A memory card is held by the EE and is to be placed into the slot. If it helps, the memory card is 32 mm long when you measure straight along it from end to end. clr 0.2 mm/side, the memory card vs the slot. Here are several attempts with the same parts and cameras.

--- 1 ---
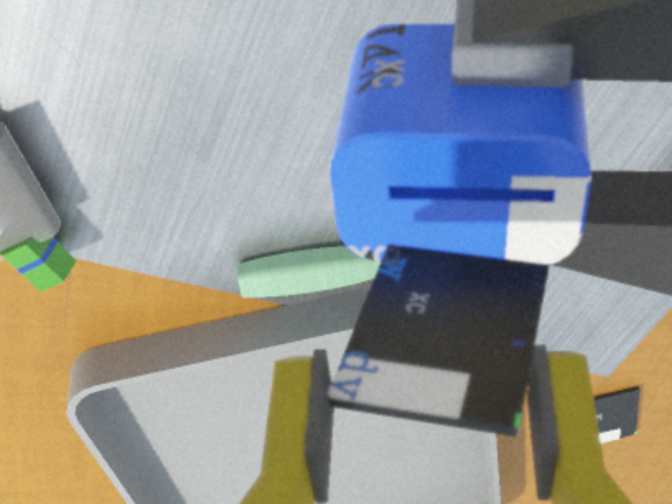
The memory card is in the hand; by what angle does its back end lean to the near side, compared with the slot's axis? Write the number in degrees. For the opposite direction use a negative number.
5.8
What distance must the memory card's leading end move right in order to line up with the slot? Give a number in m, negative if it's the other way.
0.0001

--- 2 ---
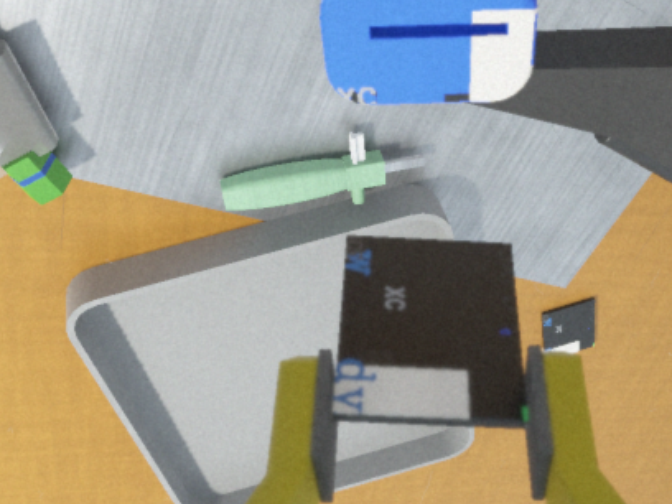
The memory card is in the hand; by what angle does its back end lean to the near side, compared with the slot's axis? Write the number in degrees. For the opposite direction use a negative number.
0.3
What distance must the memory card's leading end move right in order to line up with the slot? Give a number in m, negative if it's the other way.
0.0025

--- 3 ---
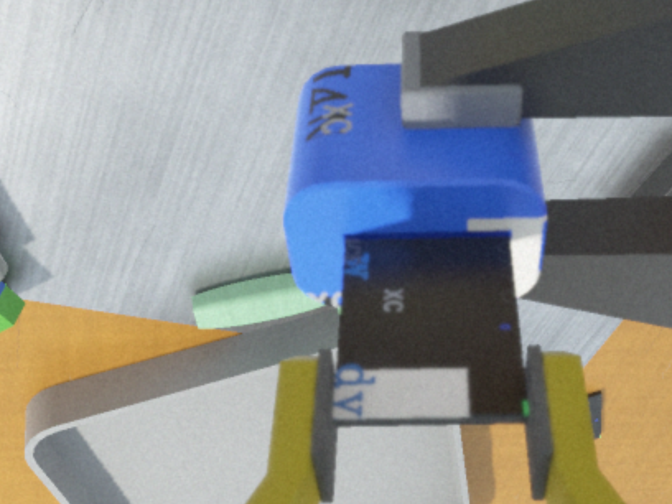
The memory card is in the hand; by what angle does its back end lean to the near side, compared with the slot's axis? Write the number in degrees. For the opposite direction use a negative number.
0.0
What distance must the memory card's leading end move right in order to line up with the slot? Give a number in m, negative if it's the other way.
0.0000

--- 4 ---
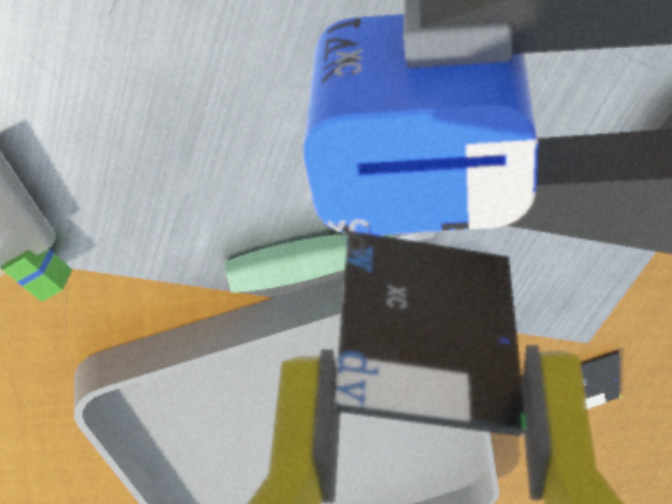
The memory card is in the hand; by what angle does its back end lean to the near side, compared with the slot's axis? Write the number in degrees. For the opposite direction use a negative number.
2.3
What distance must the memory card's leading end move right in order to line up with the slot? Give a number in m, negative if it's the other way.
0.0008

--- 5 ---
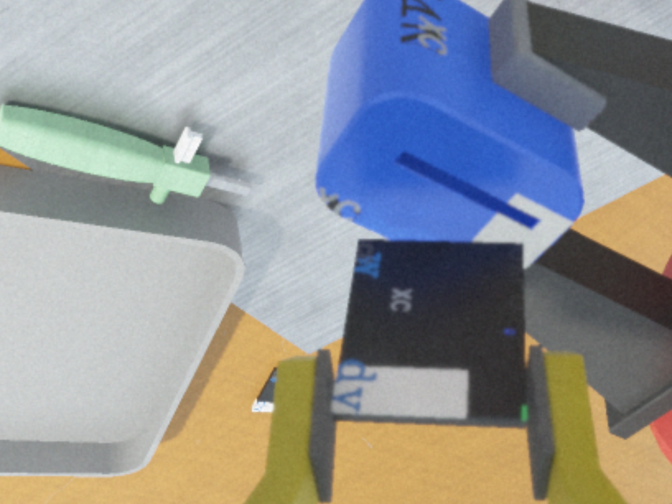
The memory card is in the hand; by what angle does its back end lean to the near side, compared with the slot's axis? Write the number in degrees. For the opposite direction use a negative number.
2.8
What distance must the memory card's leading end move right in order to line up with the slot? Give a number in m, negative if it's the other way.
0.0045

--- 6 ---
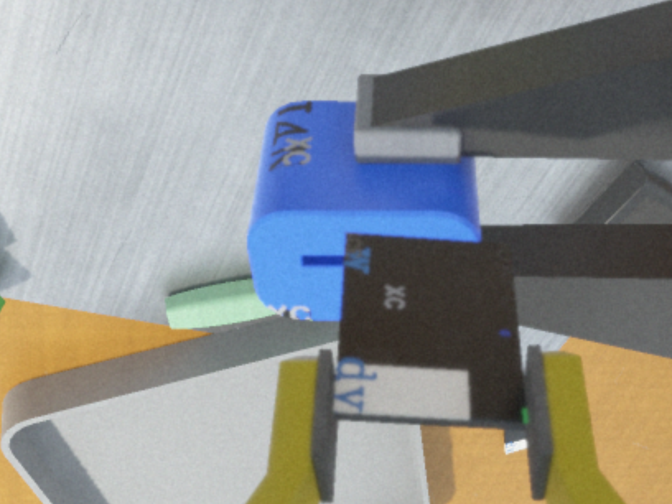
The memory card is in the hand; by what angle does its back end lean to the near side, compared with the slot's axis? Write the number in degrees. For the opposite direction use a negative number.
0.0
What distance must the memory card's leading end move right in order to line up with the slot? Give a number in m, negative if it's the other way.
-0.0080

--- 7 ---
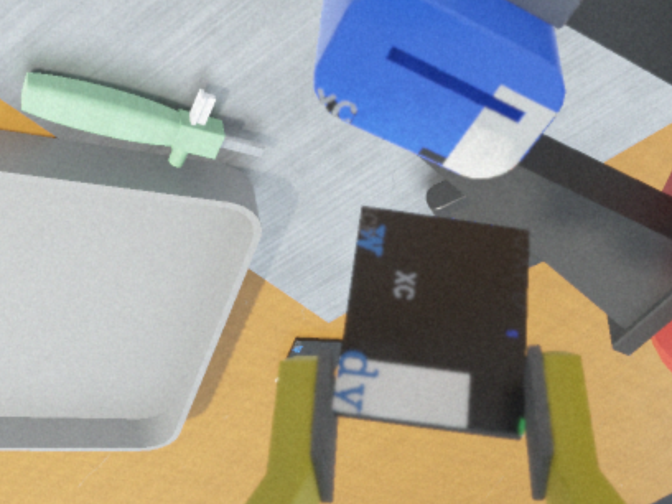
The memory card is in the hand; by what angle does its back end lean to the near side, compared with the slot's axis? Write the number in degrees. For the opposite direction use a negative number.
-9.3
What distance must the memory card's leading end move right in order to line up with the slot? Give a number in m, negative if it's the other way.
0.0026

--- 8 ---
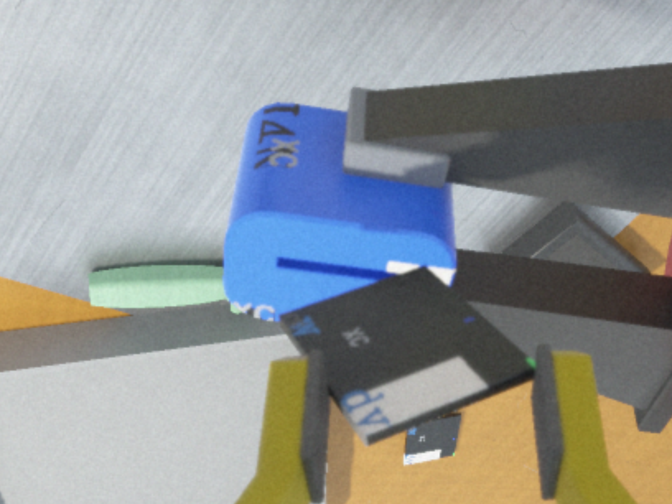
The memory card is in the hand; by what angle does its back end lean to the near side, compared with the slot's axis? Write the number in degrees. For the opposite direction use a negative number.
20.6
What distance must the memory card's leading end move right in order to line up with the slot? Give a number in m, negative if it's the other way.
-0.0007
